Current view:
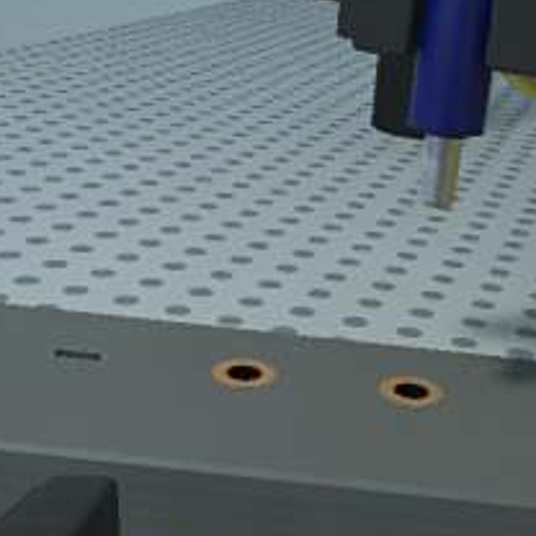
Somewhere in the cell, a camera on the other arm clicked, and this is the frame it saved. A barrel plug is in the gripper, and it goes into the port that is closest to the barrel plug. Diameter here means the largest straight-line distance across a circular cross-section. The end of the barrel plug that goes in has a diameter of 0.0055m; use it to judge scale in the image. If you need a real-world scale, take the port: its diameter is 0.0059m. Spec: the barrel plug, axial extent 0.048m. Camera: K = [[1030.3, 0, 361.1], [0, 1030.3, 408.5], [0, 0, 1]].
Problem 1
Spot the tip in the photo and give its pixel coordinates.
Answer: (435, 205)
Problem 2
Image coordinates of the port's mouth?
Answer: (411, 391)
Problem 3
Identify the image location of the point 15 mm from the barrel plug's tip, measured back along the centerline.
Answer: (450, 101)
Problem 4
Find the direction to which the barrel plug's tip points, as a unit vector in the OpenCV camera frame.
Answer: [-0.11, 0.92, 0.37]
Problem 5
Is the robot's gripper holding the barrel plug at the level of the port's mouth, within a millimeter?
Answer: no
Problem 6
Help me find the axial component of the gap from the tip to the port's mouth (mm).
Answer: 31.0
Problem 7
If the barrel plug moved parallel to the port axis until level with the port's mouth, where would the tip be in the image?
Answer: (412, 391)
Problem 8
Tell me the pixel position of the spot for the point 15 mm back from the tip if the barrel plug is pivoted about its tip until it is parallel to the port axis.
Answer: (448, 102)
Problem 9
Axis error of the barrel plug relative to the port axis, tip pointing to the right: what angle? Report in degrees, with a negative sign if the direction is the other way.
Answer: -1
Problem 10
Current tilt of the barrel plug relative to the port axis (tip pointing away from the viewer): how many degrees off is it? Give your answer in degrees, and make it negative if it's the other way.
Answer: -6
